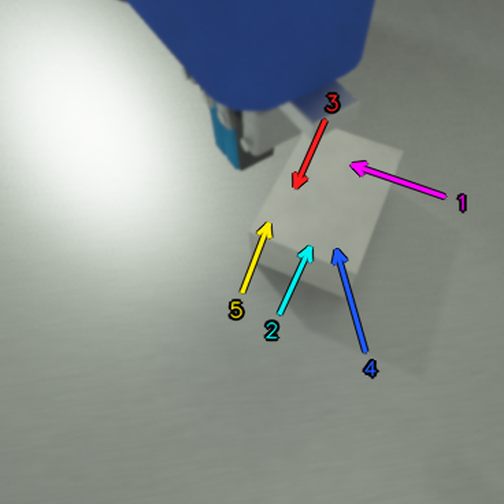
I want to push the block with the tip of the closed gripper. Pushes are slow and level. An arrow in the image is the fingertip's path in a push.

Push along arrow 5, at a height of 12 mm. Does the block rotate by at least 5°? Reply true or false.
true
